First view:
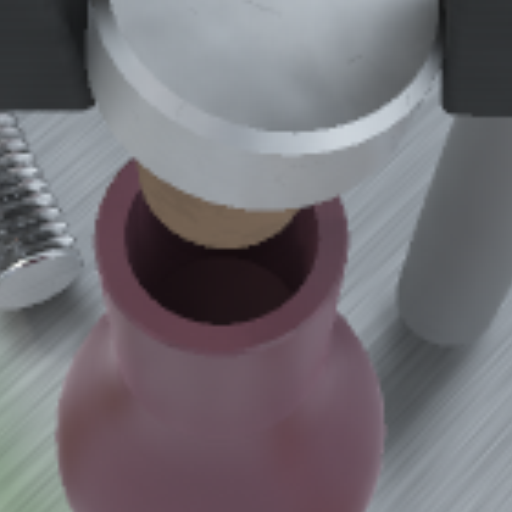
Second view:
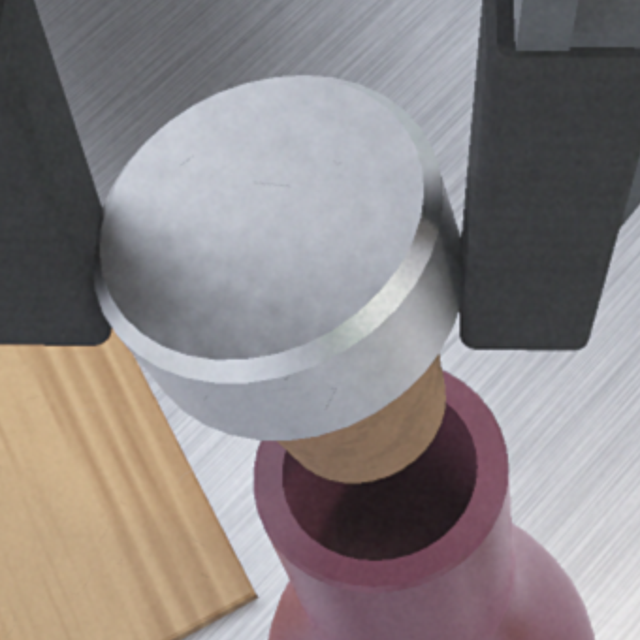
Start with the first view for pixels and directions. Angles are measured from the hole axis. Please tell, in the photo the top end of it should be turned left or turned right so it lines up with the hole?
left
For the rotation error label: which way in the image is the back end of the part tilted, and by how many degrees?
Right, 7.2°
